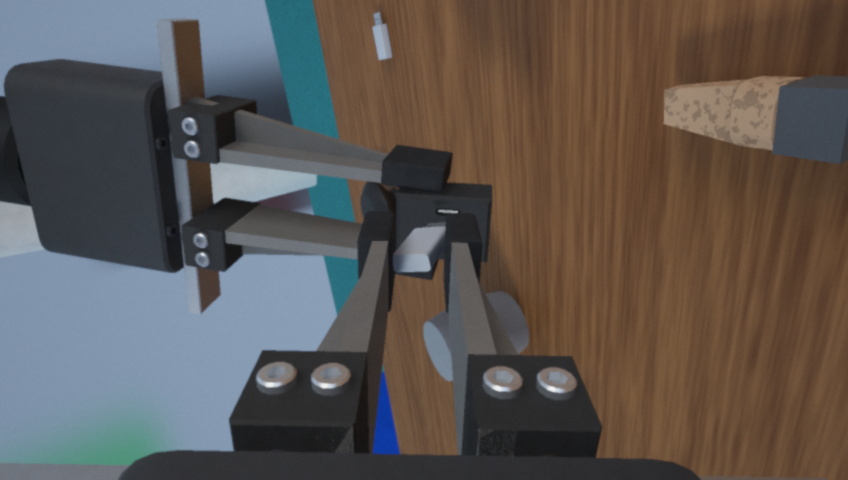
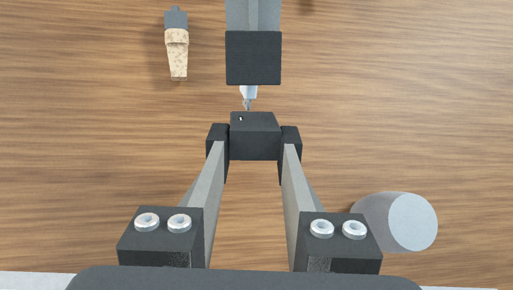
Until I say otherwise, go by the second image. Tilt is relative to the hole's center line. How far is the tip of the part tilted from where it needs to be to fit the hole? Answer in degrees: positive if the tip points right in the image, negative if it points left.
-3°
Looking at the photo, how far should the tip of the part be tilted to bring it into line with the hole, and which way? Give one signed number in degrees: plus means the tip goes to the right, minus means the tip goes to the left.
3°
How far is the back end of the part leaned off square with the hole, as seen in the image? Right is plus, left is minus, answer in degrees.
3°
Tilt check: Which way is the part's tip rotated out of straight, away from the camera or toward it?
The tip is rotated 13° away from the camera.
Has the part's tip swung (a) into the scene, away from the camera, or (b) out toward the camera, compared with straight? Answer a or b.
a
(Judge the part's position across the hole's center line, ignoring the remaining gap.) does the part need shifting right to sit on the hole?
no
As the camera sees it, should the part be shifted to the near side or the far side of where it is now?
the far side
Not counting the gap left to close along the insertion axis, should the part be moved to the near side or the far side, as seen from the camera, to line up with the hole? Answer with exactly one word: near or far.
far
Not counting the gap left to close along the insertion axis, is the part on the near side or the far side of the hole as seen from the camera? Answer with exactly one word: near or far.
near
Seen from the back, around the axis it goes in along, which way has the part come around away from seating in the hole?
Counterclockwise
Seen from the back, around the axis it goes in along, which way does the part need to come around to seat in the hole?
Clockwise
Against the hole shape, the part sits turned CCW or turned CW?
CCW
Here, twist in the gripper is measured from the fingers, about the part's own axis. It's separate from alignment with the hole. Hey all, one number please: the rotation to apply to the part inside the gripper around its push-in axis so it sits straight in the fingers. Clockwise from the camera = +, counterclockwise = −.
15°
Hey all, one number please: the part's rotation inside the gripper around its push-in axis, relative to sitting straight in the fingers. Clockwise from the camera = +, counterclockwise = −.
-15°
